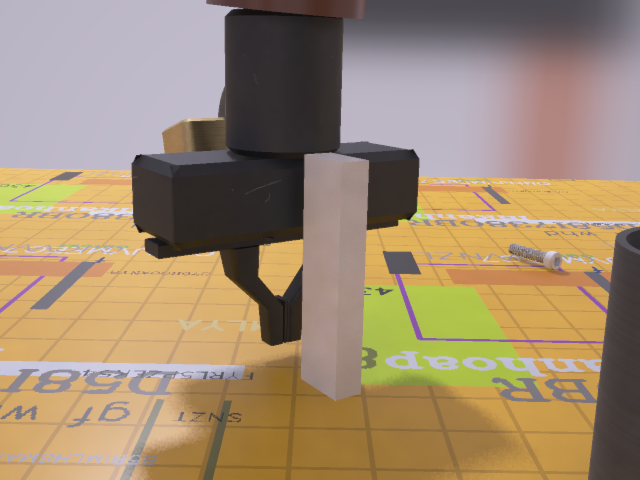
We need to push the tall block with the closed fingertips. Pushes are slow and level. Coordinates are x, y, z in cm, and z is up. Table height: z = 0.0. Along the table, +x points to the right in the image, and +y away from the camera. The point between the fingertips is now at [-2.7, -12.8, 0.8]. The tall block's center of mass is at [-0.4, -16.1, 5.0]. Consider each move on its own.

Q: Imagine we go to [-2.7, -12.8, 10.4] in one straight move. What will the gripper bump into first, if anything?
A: Nothing

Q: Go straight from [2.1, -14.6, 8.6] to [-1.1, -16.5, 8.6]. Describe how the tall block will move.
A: It starts to tip over.
